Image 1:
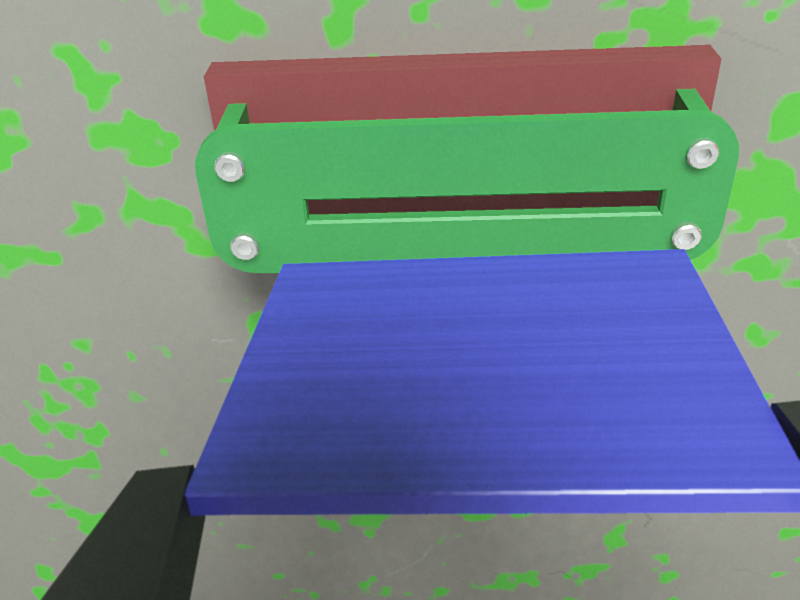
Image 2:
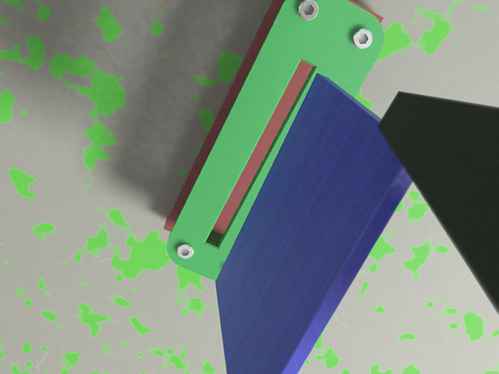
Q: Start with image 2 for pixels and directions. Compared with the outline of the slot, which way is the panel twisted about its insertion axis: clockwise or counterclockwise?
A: It's twisted counterclockwise.
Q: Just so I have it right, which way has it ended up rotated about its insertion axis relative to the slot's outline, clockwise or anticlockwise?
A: Anticlockwise
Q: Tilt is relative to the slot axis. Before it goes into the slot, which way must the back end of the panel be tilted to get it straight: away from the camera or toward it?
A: The back end must be tilted 2° toward the camera.
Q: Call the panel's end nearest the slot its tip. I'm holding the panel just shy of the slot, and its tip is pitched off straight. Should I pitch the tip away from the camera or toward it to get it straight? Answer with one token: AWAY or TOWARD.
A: AWAY
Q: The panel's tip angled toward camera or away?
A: toward
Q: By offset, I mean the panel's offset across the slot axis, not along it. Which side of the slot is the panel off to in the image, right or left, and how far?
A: Right, 2 mm
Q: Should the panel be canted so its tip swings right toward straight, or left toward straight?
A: Right
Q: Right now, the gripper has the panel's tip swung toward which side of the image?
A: Left
